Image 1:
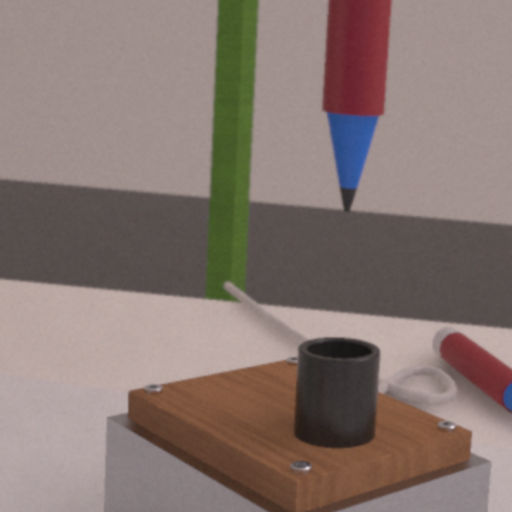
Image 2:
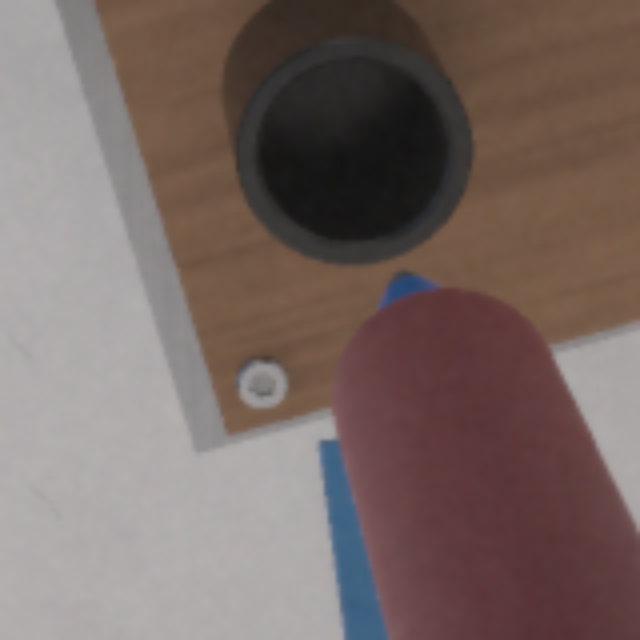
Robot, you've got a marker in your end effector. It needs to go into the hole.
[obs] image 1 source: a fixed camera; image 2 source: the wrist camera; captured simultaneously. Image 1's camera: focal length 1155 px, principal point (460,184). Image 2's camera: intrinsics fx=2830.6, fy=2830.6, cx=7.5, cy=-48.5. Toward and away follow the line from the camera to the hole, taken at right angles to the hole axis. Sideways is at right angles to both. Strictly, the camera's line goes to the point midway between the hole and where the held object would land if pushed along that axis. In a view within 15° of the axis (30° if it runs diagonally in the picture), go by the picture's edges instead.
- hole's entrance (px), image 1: (339,348)
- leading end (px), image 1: (346,211)
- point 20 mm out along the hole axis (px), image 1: (343,281)
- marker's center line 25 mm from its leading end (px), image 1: (352,123)
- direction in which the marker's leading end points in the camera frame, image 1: [-0.08, 0.99, 0.15]
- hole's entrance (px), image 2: (354,153)
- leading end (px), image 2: (402,279)
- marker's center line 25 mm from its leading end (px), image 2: (440,381)
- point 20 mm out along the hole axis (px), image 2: (376,212)
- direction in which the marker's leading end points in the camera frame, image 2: [0.02, -0.21, 0.98]
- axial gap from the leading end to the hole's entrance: 40.4 mm
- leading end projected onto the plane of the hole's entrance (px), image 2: (354,151)
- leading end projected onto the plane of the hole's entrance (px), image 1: (338,348)
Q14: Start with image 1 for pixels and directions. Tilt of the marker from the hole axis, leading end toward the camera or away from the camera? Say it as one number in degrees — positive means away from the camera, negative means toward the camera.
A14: 0
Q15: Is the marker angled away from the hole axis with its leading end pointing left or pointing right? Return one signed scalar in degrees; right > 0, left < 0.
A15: 0
